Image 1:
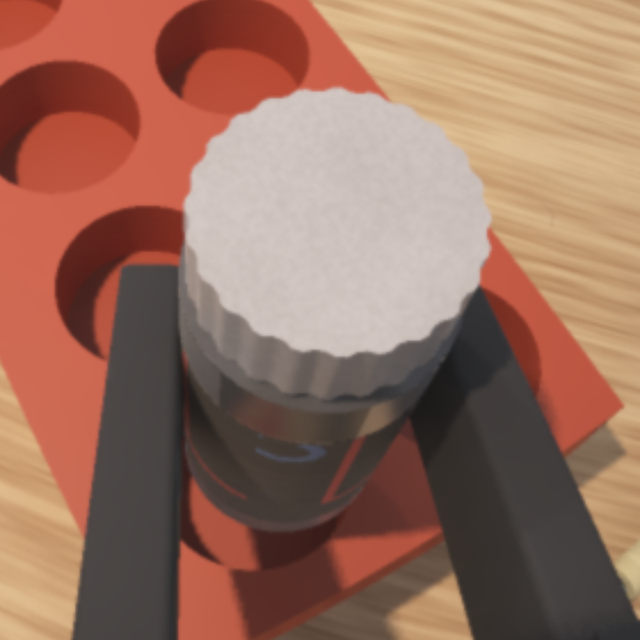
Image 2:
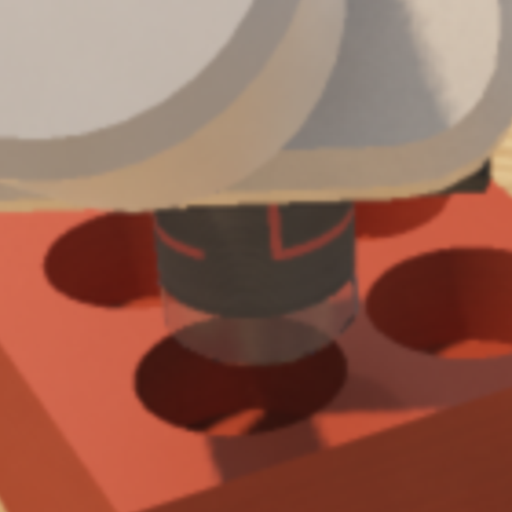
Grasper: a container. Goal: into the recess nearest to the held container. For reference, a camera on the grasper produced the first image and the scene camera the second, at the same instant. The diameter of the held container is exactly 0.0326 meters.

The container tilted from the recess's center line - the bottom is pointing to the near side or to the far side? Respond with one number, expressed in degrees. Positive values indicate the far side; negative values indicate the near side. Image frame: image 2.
0
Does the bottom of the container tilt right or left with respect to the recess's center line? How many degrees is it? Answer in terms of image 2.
0 deg
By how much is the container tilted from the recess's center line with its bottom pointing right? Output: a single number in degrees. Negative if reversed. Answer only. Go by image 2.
0
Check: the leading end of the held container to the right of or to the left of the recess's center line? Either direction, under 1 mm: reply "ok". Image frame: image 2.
right
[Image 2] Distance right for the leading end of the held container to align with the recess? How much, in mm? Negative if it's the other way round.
-4.3
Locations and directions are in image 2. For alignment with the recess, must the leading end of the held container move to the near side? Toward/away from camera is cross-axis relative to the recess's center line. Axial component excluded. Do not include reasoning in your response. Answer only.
yes
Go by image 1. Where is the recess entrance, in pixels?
[254, 473]
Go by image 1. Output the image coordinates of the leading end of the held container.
[279, 443]
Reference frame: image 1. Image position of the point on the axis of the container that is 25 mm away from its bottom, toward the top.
[292, 397]
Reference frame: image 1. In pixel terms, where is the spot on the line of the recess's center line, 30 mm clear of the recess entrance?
[264, 424]
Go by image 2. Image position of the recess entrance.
[240, 372]
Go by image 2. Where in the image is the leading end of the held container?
[261, 317]
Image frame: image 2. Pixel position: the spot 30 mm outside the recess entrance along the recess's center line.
[226, 218]
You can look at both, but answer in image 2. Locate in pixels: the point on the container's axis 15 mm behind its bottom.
[255, 240]
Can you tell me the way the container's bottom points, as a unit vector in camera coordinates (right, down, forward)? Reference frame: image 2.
[0.07, 0.86, 0.50]
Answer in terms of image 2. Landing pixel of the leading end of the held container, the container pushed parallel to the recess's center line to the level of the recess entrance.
[265, 361]
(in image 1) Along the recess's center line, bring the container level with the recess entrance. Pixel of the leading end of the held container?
[276, 457]
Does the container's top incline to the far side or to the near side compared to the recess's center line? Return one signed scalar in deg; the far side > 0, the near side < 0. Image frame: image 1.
0
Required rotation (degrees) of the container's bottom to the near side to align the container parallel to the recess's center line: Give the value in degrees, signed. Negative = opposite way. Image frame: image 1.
0
